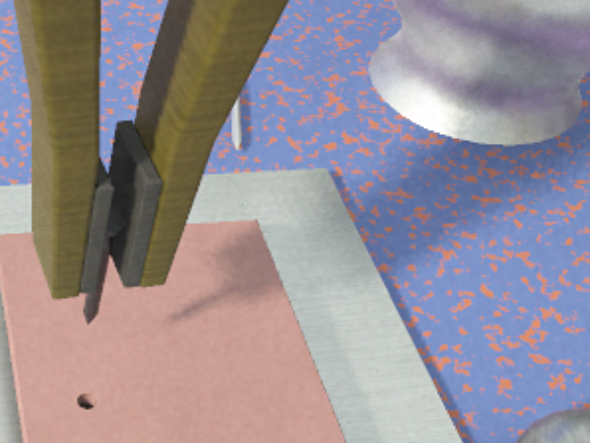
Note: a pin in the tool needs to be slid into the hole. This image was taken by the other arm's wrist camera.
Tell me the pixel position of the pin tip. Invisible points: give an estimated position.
[88, 323]
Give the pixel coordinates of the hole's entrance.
[86, 401]
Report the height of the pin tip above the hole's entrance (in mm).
15 mm
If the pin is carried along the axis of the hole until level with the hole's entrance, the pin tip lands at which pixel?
[79, 376]
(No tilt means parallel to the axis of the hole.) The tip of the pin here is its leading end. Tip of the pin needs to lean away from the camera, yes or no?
No
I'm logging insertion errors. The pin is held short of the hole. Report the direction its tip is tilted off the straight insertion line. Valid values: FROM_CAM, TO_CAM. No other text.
FROM_CAM
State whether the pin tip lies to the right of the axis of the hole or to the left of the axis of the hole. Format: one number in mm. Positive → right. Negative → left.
-2
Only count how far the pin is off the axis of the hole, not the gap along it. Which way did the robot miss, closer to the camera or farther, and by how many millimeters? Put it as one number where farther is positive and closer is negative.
+5 mm
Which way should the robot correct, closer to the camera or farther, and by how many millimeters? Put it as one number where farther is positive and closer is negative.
-5 mm
